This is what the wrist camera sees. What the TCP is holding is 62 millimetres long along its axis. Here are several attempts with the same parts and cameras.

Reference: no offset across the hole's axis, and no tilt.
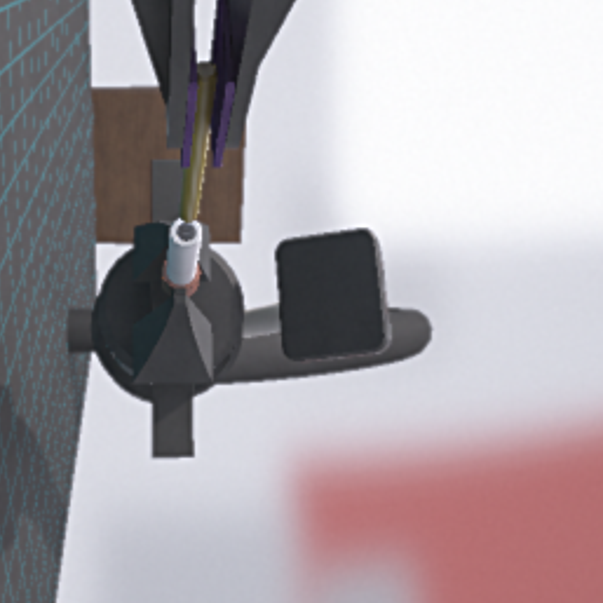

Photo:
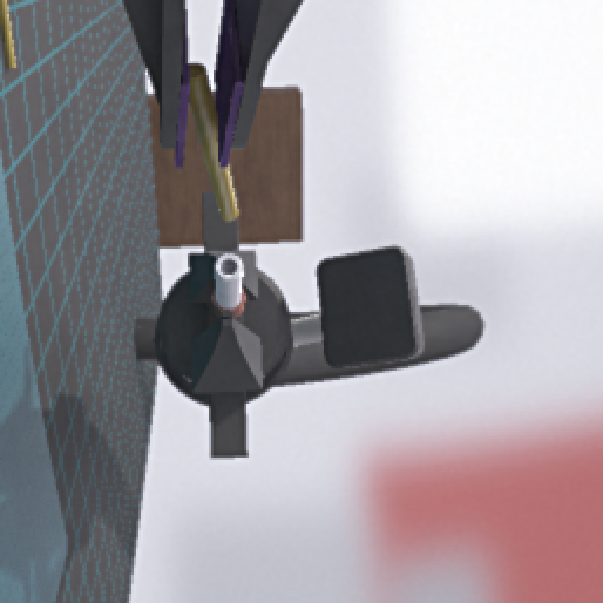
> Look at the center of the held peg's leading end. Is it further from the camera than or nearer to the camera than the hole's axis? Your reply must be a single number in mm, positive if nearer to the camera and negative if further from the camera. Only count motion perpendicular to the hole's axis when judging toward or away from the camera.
2.3

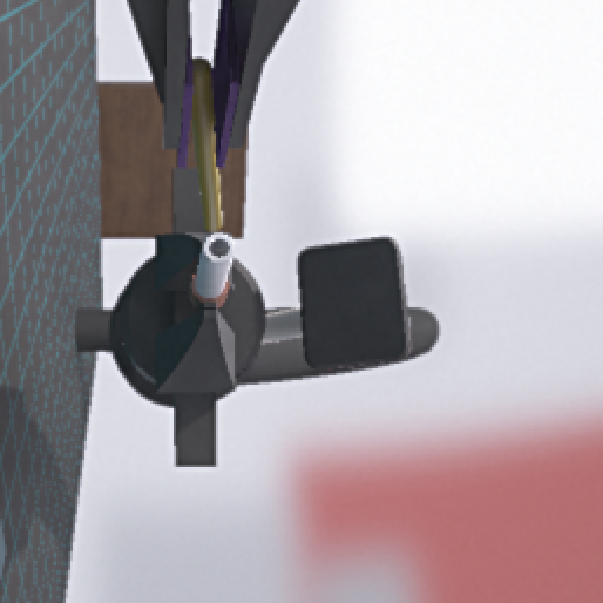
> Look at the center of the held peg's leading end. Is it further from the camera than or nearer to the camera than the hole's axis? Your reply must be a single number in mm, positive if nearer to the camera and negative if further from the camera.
-1.1

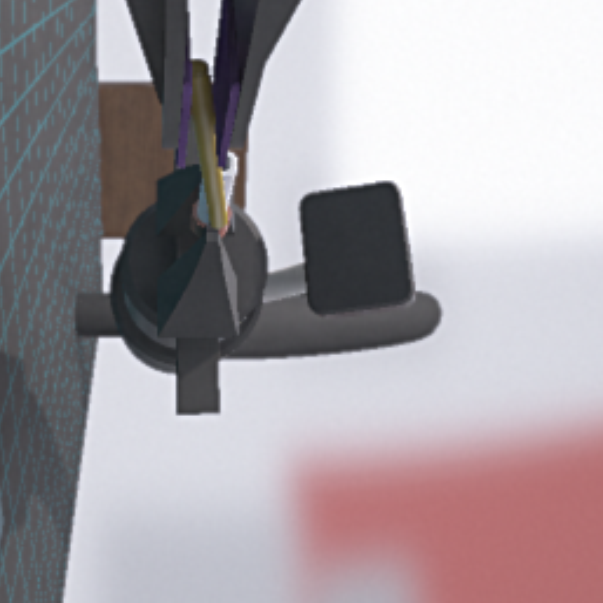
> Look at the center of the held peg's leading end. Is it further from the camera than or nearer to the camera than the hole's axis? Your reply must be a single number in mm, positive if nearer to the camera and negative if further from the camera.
17.1

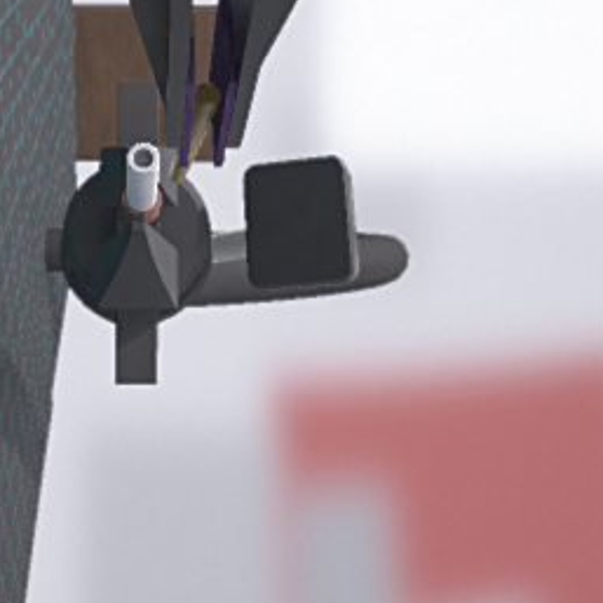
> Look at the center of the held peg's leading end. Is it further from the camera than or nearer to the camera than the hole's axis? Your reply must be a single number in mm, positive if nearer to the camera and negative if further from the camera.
3.8
